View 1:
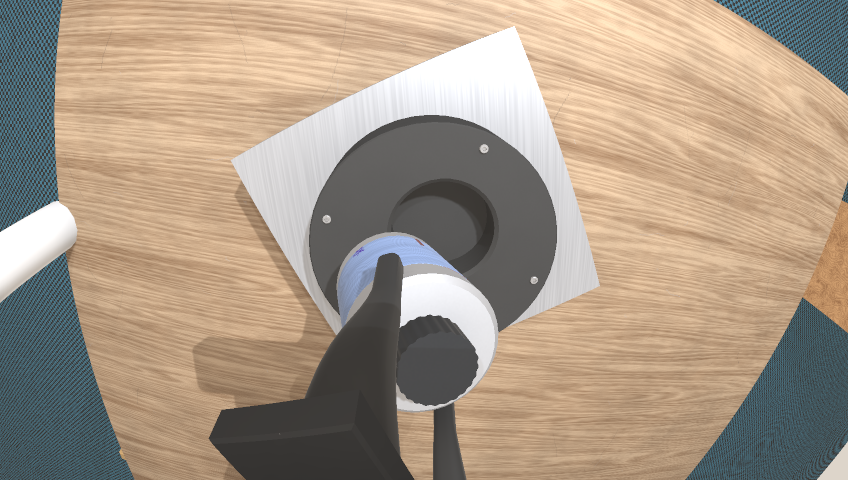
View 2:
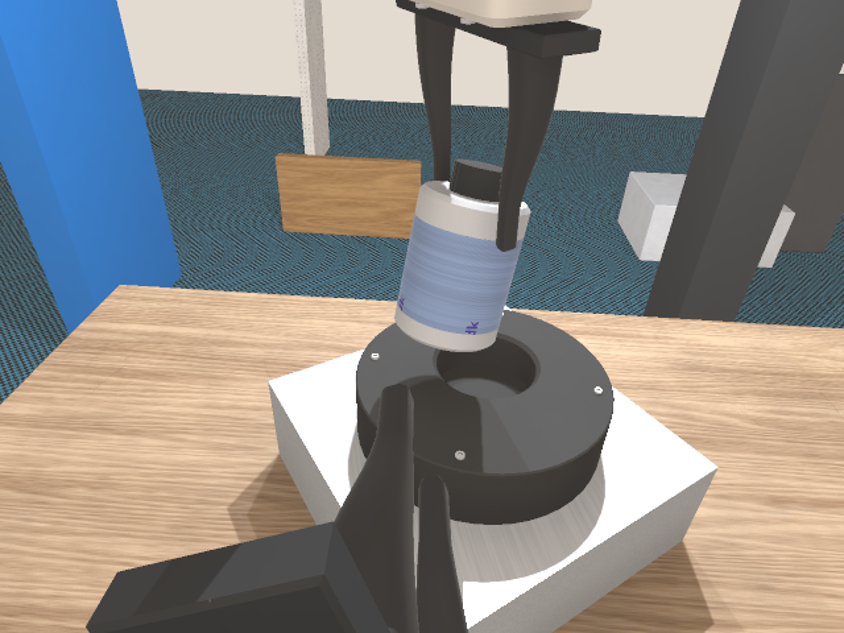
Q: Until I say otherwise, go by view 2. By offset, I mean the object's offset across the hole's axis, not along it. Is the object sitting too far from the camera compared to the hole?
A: No

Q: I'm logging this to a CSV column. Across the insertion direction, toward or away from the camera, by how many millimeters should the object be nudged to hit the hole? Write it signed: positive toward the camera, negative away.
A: -18

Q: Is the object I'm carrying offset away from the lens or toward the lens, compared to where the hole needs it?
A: It's offset toward the lens.

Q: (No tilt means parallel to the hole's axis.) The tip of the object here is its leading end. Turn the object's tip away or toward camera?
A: away

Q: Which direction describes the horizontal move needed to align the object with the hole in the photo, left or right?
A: Right

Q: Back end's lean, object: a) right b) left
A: a
